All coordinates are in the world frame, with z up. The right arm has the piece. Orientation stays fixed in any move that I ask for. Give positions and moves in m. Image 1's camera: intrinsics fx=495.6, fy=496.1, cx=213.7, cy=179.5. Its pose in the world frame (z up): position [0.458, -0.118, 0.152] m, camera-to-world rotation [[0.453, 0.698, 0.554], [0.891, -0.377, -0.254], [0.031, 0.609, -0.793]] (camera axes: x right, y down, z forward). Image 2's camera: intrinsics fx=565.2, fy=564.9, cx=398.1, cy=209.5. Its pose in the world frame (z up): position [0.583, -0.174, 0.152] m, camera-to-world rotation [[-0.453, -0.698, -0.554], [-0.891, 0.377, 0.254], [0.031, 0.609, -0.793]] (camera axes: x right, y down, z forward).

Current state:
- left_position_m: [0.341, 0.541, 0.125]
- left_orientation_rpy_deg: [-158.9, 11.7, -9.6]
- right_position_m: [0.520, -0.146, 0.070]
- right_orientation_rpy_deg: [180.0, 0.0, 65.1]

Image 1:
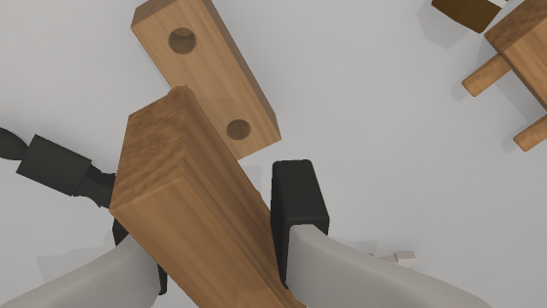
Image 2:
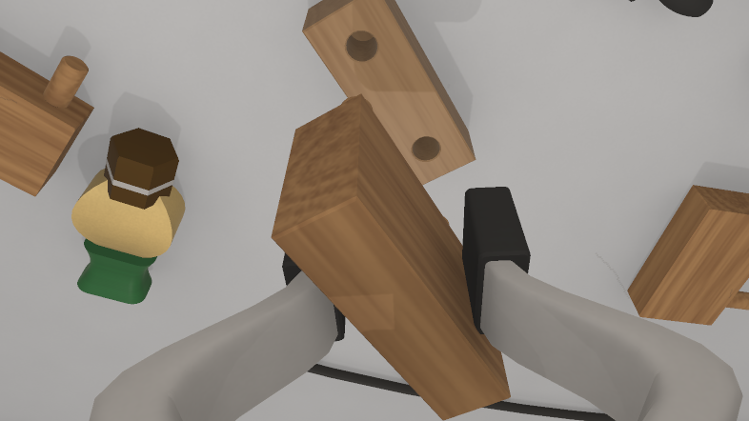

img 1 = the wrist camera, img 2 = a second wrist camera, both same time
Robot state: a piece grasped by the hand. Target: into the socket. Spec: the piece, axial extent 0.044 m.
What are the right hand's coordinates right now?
[0.520, -0.146, 0.070]
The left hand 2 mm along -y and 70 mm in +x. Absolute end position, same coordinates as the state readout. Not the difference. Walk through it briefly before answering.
Now at [0.341, 0.541, 0.125]
Move by [0.070, -0.002, 0.000]
x: 0.341 + 0.070 = 0.411
y: 0.541 - 0.002 = 0.539
z: 0.125 + 0.000 = 0.125
Answer: [0.411, 0.539, 0.125]
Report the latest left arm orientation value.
[-158.9, 11.7, -9.6]
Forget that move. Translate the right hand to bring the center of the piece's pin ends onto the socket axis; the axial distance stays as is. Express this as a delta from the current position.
[0.000, 0.000, 0.000]
